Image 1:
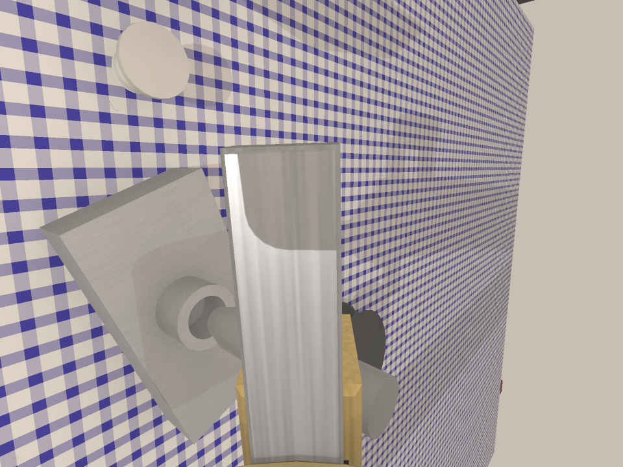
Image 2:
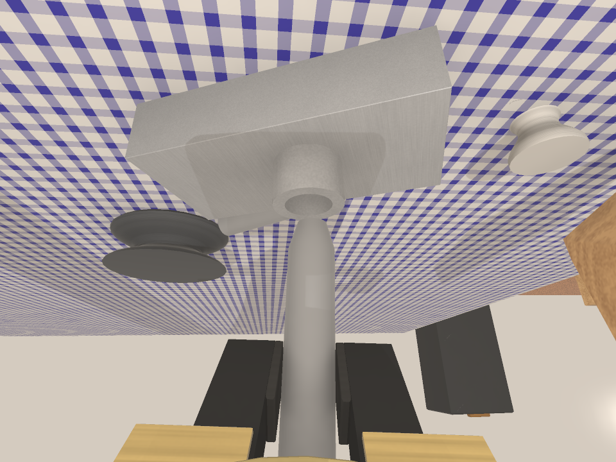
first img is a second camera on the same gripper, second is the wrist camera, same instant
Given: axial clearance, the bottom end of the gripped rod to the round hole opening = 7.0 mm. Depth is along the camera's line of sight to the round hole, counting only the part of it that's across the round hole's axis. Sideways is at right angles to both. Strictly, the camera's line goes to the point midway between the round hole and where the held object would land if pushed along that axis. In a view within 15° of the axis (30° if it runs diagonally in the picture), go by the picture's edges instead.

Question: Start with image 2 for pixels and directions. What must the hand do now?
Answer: Swing the gripped rod's tail end 2.7° right, pivoting on its tip. Move the gripped rod 1 mm left. Then slide it straight in.
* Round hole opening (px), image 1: [208, 317]
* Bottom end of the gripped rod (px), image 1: [218, 320]
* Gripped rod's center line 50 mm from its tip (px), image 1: [328, 377]
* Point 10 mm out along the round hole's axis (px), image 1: [223, 324]
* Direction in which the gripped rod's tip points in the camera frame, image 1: [-0.76, -0.15, 0.63]
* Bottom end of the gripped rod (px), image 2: [312, 223]
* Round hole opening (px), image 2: [308, 205]
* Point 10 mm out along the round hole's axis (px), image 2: [309, 232]
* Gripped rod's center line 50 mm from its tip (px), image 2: [308, 386]
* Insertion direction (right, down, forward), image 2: [-0.02, -0.91, 0.40]
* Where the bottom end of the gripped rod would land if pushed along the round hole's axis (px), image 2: [311, 205]
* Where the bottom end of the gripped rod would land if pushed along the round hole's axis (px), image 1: [207, 314]
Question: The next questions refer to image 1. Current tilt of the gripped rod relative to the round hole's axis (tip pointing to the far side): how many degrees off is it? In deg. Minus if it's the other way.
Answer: -2.5
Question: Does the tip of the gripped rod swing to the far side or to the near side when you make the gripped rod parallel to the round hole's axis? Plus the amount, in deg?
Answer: Far side, 2.5°
